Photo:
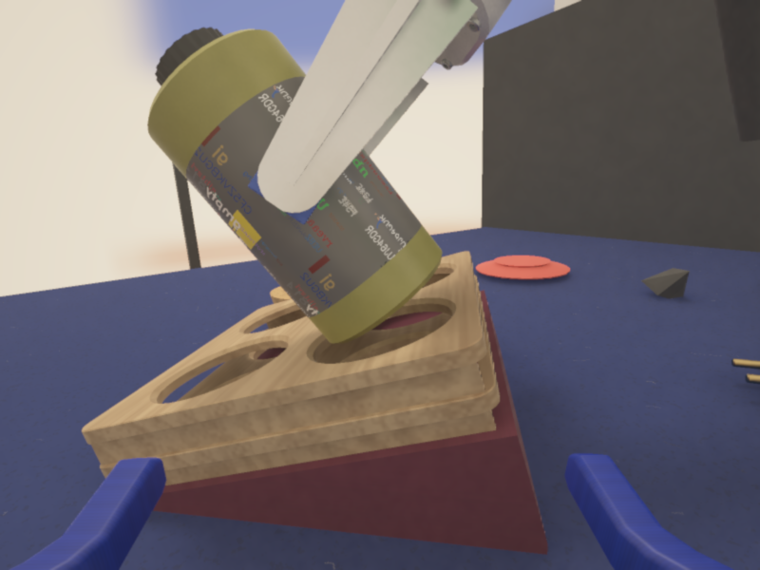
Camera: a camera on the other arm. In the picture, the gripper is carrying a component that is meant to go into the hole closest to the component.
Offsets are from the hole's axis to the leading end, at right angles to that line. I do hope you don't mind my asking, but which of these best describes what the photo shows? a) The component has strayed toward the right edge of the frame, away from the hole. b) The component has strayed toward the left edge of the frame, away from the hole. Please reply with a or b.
a
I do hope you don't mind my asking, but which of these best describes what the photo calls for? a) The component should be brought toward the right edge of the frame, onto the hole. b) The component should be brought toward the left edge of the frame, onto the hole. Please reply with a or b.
b
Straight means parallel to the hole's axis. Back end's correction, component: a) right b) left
a
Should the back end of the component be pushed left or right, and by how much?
Right, 21°
